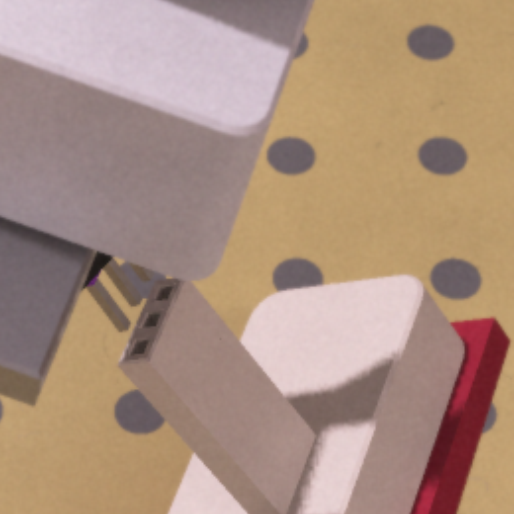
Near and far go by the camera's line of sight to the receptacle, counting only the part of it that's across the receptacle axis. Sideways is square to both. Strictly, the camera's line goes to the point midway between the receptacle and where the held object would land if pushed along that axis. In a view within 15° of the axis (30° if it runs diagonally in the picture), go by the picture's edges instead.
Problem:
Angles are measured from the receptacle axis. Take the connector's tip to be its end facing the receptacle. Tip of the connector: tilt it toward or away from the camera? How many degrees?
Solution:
Away, 3°

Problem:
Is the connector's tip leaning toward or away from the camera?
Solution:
It's leaning toward the camera.

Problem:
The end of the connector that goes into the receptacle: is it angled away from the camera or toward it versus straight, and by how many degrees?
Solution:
Toward the camera, 3°

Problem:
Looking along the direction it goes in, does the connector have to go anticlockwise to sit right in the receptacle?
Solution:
No

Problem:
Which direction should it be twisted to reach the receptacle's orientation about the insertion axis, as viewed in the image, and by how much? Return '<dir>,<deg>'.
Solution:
clockwise,4

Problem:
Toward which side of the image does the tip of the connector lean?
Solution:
Left

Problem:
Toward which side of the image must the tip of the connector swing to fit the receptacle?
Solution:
Right
